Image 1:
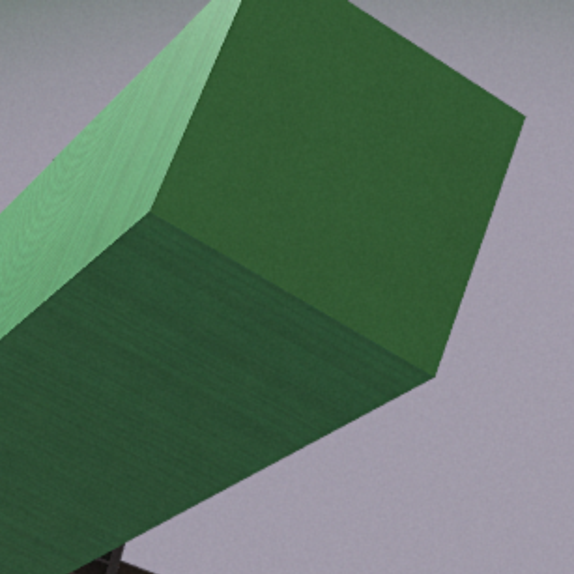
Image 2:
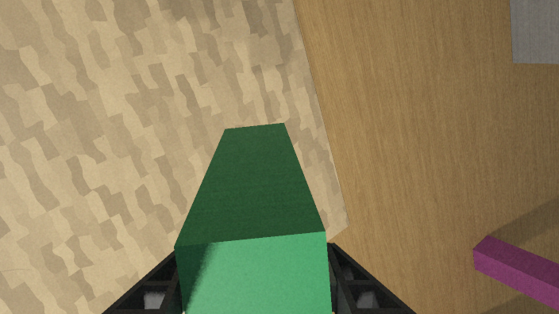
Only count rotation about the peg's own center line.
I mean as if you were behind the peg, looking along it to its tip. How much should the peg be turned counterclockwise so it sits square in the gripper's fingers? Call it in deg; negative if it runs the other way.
-6
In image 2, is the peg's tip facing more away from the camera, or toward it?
Away
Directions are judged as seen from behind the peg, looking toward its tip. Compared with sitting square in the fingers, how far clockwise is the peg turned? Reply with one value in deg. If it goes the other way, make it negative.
-6
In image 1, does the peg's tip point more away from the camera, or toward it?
Toward
